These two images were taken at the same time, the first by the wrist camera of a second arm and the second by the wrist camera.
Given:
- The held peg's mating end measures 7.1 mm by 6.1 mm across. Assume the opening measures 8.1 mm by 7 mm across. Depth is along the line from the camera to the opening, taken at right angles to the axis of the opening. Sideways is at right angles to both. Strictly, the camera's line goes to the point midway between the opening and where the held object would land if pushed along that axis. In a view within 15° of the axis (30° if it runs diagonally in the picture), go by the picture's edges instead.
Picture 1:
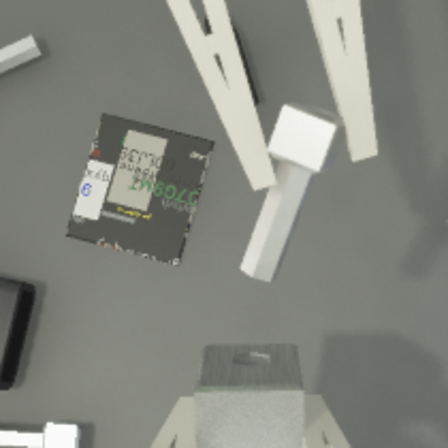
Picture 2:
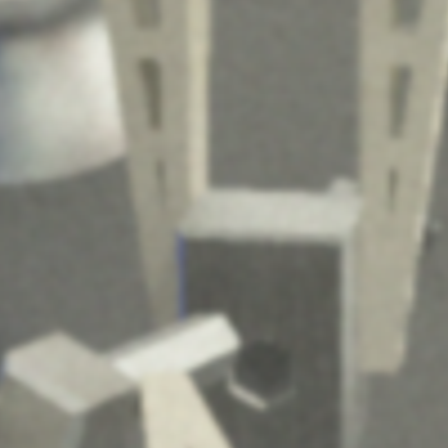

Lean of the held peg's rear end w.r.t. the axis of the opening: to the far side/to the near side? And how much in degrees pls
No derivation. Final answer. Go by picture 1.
Near side, 5°
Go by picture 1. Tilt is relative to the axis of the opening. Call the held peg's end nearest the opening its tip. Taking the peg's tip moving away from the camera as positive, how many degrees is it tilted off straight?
5°
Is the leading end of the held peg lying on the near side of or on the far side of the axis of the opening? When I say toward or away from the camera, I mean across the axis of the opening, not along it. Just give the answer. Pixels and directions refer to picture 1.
Near side
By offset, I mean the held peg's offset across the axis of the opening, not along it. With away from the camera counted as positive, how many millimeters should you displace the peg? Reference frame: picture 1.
10.4 mm
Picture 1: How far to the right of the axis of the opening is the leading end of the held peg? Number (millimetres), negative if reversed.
1.8
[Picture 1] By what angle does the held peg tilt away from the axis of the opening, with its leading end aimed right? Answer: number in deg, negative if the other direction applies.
-20
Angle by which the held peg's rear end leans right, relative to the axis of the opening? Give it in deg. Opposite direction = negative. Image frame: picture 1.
20
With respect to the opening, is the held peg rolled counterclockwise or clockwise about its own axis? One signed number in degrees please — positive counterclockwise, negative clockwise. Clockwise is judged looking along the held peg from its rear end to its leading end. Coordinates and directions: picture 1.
-19
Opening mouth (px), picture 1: [250, 359]
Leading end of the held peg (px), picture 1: [258, 273]
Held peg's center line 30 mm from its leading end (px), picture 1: [315, 120]
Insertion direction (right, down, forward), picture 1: [0.01, 0.98, 0.18]
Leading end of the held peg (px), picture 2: [211, 345]
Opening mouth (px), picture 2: [262, 372]
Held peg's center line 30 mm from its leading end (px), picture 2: [39, 423]
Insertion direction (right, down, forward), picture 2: [0.21, -0.21, 0.95]
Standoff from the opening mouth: 19.5 mm
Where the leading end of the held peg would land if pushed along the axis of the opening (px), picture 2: [245, 284]
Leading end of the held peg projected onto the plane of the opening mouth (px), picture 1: [259, 375]
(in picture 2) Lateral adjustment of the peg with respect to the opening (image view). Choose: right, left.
Right
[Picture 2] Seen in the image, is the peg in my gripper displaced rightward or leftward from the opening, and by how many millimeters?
Leftward, 6.2 mm
